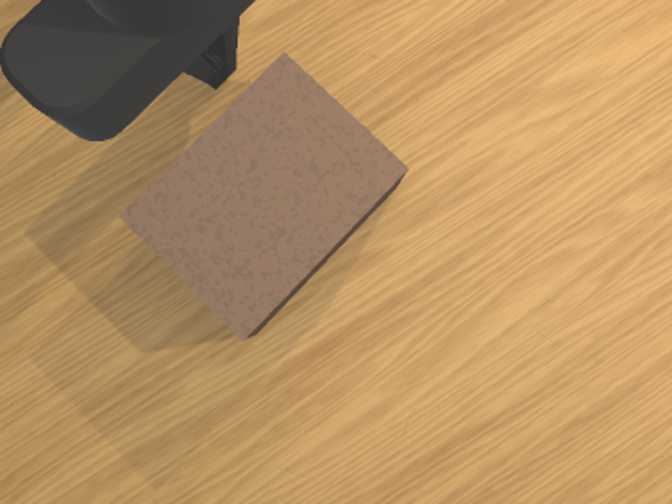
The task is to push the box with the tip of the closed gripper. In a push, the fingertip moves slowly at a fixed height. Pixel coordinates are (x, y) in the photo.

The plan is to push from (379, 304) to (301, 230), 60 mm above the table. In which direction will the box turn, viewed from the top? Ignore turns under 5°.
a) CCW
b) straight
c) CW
b
